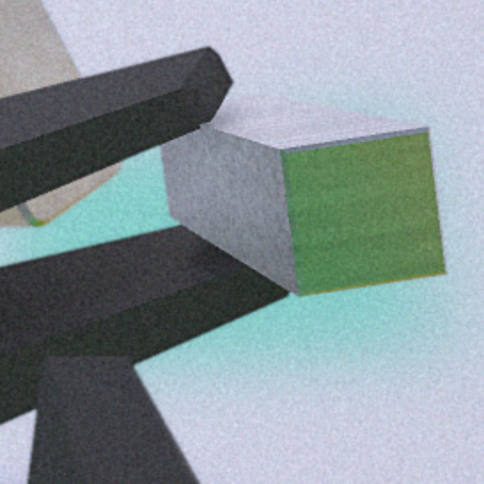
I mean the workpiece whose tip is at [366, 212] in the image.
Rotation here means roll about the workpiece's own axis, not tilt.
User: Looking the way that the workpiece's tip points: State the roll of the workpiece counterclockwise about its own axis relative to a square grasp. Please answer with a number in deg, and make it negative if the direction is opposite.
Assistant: +20
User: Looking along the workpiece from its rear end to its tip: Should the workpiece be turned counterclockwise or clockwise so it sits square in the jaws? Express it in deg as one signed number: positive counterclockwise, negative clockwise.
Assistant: -20
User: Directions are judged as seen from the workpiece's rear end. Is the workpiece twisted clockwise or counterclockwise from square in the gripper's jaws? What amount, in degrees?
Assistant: Counterclockwise, 20°
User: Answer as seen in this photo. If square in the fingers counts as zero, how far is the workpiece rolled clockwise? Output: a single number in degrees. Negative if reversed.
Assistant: +20
